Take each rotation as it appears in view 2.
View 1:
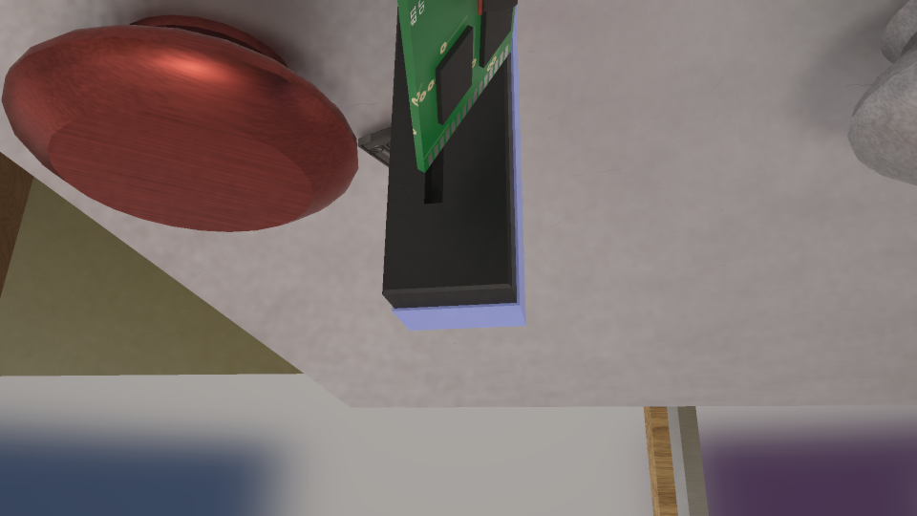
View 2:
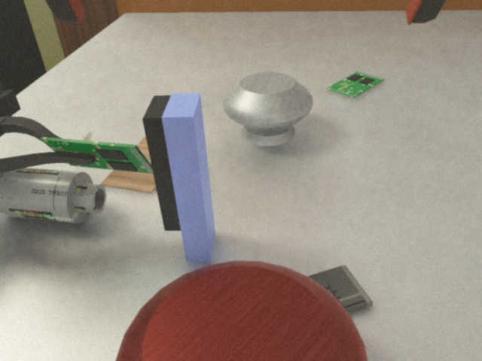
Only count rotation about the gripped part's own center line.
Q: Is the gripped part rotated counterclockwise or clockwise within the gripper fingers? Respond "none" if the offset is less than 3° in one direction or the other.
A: Counterclockwise
